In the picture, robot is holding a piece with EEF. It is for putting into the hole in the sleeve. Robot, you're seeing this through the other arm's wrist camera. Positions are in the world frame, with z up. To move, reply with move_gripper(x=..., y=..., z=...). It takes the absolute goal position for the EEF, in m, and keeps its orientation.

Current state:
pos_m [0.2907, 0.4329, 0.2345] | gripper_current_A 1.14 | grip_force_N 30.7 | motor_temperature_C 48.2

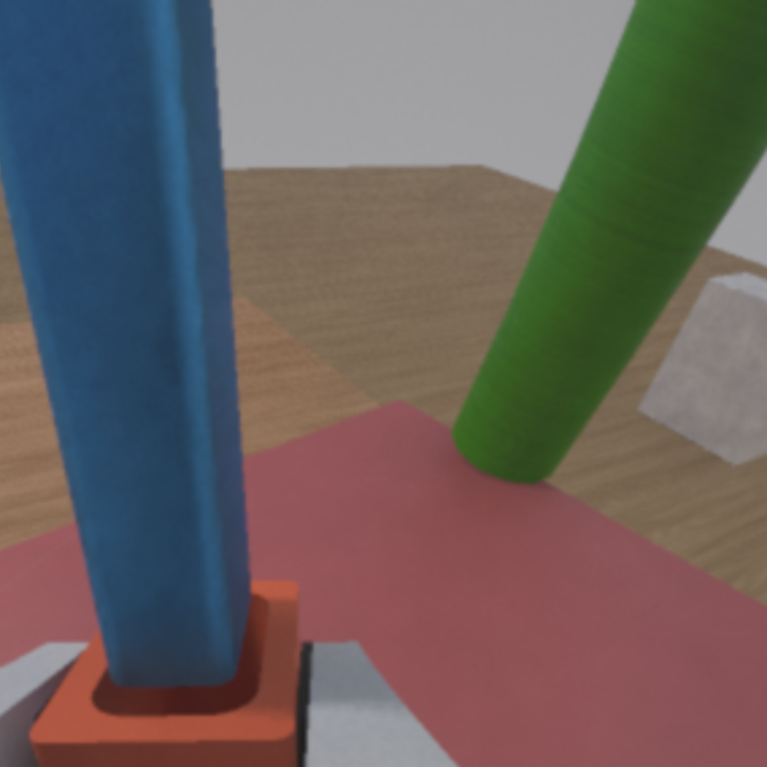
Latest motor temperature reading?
48.2 C
